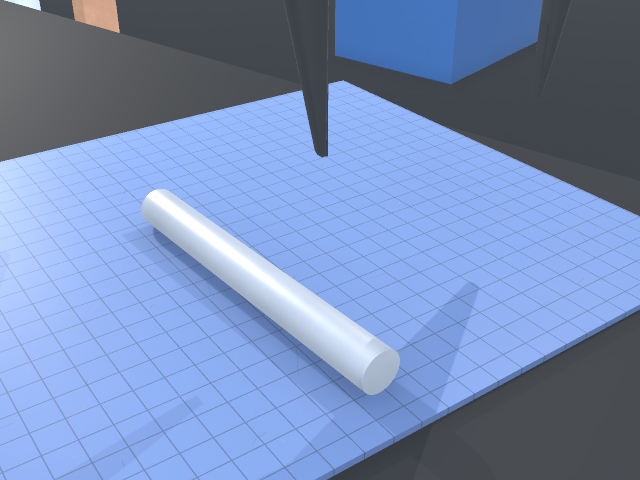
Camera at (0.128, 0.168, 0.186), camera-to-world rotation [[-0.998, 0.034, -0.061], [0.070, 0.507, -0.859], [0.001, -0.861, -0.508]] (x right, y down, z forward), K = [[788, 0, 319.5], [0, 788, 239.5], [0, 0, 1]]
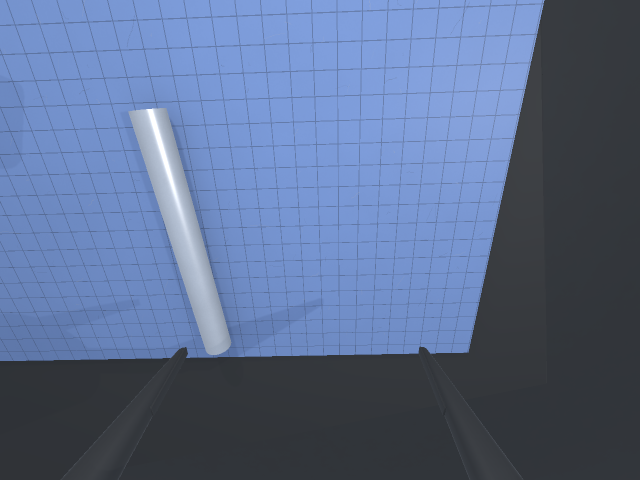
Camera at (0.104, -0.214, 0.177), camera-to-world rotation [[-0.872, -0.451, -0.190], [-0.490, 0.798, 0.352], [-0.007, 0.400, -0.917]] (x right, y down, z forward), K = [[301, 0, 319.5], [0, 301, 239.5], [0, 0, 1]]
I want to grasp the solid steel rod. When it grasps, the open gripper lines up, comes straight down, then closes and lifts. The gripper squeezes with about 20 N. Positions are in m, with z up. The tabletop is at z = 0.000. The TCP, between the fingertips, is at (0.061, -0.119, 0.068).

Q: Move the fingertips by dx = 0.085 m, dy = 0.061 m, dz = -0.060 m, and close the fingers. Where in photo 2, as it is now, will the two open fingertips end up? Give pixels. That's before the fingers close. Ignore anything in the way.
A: (72, 296) and (233, 296)

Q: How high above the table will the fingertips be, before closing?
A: 0.008 m

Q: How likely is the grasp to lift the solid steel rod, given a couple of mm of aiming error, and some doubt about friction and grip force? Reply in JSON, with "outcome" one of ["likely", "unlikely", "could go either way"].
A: {"outcome": "likely"}

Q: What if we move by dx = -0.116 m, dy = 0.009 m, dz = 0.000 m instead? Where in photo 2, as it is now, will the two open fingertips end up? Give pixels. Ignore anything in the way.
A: (382, 441) and (580, 442)

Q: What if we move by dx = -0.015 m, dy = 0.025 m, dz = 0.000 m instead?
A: (199, 394) and (413, 394)
